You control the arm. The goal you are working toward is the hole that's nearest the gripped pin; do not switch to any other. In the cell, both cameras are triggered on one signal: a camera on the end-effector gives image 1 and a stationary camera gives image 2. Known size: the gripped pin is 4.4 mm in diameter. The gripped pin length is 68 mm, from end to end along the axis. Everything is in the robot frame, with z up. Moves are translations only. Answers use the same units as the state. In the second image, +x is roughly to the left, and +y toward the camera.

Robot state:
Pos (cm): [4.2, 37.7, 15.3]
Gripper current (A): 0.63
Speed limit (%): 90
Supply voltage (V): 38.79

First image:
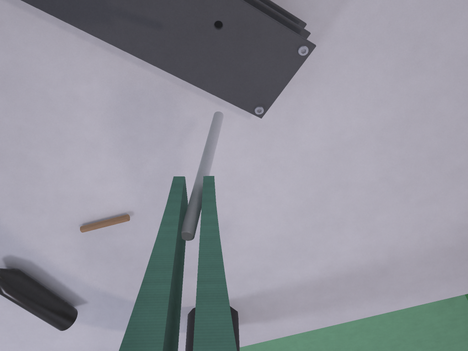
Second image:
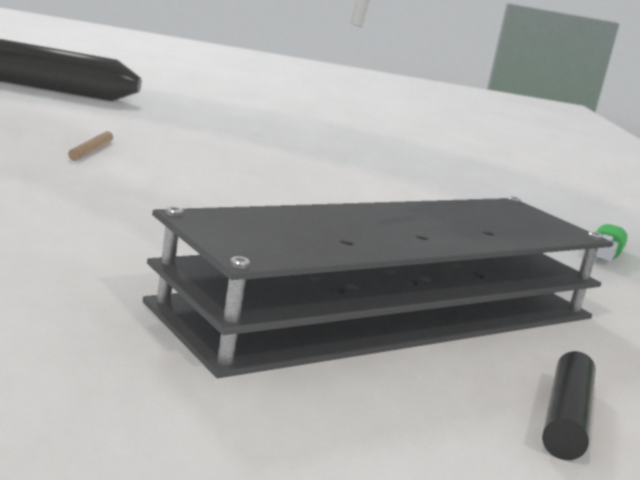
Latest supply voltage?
38.79 V
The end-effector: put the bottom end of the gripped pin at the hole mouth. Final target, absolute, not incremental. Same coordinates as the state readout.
[3.2, 38.1, 8.1]
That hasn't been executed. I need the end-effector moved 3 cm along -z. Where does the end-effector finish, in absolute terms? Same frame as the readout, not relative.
[4.2, 37.7, 12.3]
